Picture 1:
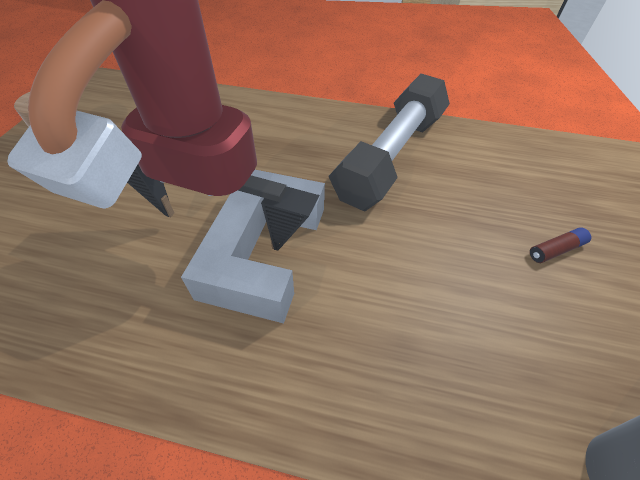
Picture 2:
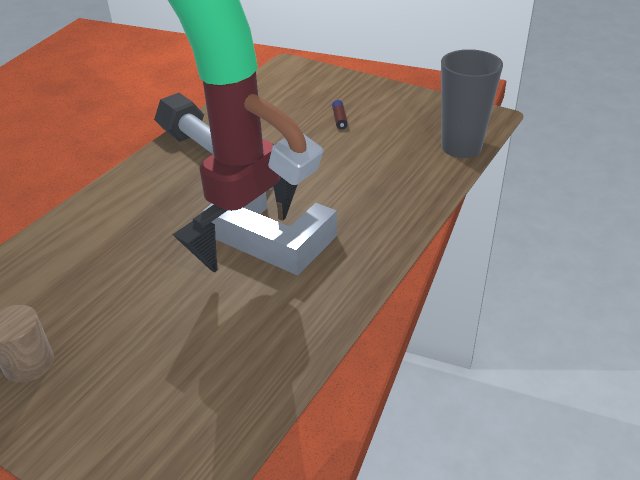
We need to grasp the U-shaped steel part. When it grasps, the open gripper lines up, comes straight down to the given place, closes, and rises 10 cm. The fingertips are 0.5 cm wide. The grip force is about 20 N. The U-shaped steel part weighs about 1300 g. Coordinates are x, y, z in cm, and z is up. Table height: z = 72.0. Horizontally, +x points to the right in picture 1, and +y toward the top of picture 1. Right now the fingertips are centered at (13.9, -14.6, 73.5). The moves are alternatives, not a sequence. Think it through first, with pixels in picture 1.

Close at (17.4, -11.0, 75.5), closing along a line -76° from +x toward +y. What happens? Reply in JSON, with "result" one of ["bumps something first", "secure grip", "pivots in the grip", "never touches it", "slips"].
Open fingertips: (259, 146) and (276, 221)
Their height above the table: 3.5 cm
Way in: clear.
Between the pads: nothing. They close 0.3 cm short of it.
Answer: {"result": "never touches it"}

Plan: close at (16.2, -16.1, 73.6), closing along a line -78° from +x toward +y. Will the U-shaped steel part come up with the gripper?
Open fingertips: (242, 202) and (253, 295)
Their height above the table: 1.6 cm
Way in: a finger hits the U-shaped steel part at (236, 188).
Answer: No.

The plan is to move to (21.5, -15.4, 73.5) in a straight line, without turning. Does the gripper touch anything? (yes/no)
Path of the gripper's tip: (221, 230) to (316, 239)
Height above the table: 1.5 cm to 1.5 cm
After 4.6 cm, a finger hits the U-shaped steel part at (225, 203).
Answer: yes

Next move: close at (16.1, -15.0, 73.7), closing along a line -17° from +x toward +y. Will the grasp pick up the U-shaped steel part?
Open fingertips: (195, 220) and (302, 247)
Their height above the table: 1.7 cm
Way in: clear.
The fingers overlap it by 1.6 cm from their tips.
Width at the pads: 2.4 cm
Once gripped, the pads press on it head-on.
Weight: about 1300 g
Center of mass: (254, 236), 1.5 cm horizontally from the middle of where it's gripped
The pads can hold that.
Answer: Yes.

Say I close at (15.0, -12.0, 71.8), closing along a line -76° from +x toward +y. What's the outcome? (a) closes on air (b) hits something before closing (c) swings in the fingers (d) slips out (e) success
Open fingertips: (237, 184) and (249, 260)
Their height above the table: -0.2 cm
Way in: a finger hits the U-shaped steel part at (240, 237).
Answer: b
